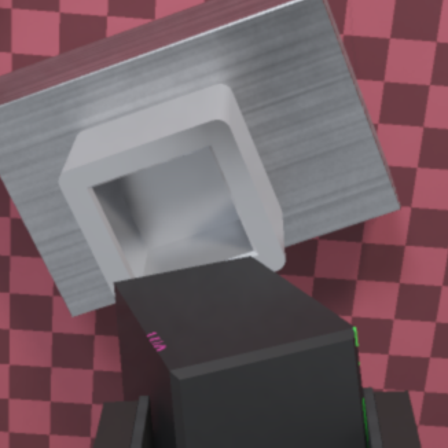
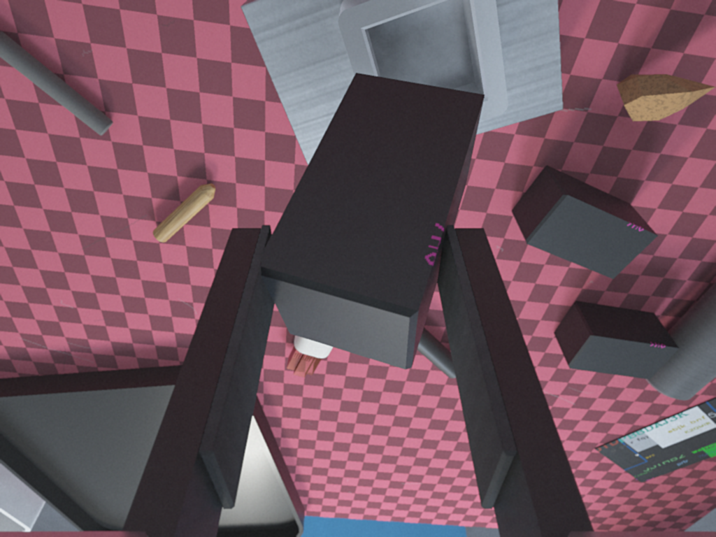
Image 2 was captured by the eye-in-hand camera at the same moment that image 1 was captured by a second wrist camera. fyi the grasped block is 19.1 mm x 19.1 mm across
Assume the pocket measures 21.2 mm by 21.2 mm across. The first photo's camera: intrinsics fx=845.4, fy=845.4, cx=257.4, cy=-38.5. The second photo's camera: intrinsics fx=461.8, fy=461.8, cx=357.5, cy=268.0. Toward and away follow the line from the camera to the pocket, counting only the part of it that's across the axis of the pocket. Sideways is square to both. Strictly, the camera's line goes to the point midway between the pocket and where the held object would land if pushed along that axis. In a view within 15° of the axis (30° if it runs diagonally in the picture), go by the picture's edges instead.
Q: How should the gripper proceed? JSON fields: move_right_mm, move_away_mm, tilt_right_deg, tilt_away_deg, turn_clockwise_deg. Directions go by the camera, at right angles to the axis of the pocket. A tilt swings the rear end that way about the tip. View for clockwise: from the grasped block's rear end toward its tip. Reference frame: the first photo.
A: {"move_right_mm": -4.7, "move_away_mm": 2.5, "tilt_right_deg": -15, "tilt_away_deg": 25, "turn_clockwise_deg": -18}
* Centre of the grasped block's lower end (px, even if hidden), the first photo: (189, 339)
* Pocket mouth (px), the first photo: (173, 221)
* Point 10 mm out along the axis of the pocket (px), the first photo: (168, 257)
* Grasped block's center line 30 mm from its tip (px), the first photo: (259, 428)
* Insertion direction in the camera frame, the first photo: [-0.01, -0.27, 0.96]
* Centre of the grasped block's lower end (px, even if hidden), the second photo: (416, 130)
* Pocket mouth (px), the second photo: (427, 65)
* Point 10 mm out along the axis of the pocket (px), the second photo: (433, 80)
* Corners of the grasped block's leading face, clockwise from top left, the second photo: (362, 74), (479, 94), (463, 177), (367, 157)
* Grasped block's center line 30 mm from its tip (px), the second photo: (355, 286)
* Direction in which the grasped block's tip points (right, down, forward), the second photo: [0.33, -0.83, 0.46]
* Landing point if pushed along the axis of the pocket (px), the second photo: (403, 73)
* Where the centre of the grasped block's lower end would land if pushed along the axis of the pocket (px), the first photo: (202, 212)
